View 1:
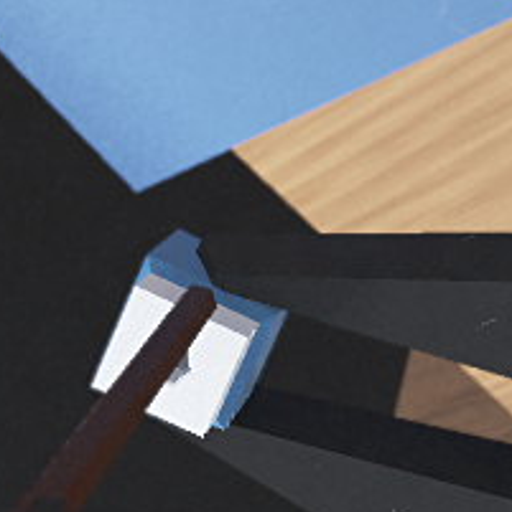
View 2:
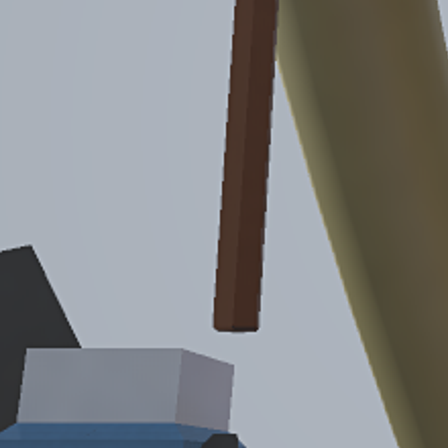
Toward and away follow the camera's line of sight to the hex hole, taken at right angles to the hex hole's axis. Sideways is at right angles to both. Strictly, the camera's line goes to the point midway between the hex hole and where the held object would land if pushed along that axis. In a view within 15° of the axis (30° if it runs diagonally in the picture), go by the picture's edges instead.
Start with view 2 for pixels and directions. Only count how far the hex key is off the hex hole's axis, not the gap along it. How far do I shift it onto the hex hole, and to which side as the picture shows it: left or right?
9 mm to the left
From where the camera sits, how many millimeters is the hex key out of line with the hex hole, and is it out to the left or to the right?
9 mm, to the right
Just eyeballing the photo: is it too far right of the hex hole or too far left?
It's too far right.
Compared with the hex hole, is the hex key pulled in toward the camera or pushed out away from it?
Pulled in
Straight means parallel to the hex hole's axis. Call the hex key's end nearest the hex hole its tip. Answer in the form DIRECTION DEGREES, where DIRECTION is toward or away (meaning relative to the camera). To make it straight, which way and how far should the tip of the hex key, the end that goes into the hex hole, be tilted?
toward 2.4
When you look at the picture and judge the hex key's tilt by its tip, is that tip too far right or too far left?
The tip is too far right.
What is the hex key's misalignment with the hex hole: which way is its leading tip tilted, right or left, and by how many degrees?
Right, 1.6 degrees
